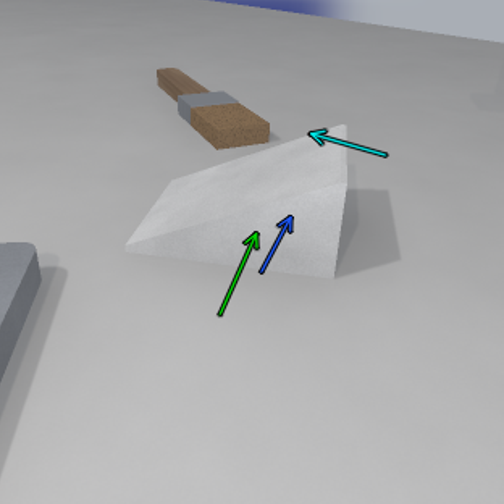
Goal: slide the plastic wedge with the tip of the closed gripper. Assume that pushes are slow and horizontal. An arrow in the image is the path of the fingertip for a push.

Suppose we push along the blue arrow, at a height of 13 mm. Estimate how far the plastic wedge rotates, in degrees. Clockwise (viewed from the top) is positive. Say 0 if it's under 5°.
-8
